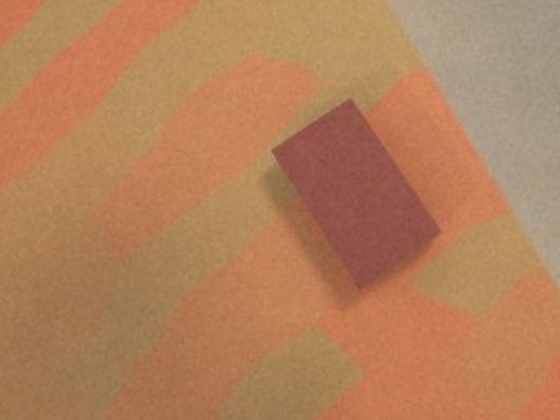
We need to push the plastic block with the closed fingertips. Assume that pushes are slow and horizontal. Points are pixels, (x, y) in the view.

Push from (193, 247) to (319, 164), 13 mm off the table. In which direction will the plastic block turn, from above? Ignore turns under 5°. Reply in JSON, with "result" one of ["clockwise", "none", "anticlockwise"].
{"result": "clockwise"}

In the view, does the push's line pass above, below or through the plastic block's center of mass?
Above it

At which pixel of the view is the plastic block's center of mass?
(357, 192)
